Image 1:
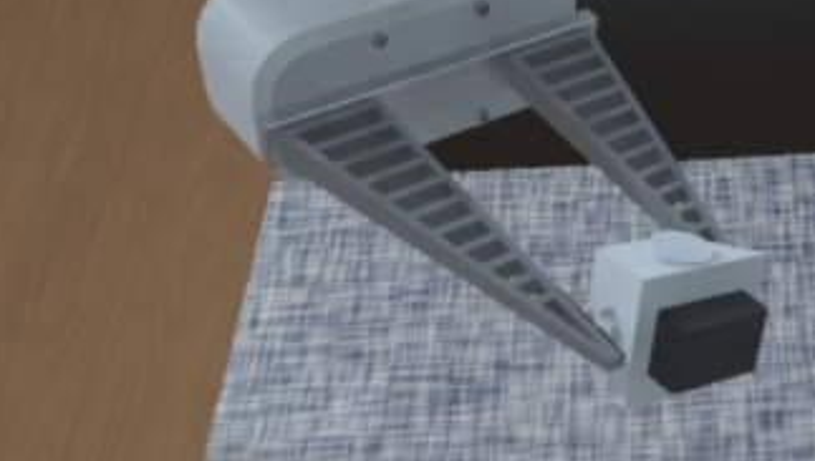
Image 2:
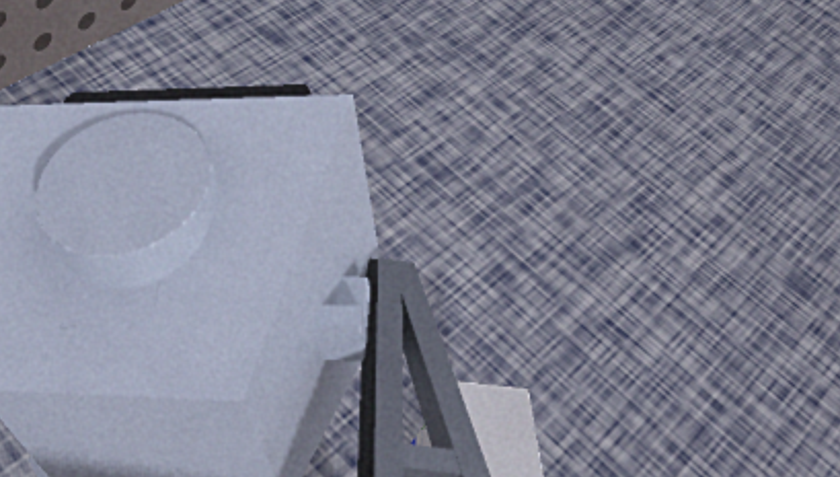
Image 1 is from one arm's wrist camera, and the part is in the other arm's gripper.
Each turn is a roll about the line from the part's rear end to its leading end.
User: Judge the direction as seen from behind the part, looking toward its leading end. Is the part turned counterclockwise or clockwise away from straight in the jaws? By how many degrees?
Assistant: Counterclockwise, 12.7°
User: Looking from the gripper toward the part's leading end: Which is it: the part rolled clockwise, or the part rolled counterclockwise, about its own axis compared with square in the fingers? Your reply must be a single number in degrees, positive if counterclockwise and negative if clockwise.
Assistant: +12.7
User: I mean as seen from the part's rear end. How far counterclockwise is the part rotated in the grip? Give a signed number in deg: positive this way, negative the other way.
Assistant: +12.7
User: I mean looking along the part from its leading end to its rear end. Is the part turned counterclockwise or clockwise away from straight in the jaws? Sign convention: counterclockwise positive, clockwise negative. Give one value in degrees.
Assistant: -12.7
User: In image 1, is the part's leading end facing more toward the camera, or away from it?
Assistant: Toward
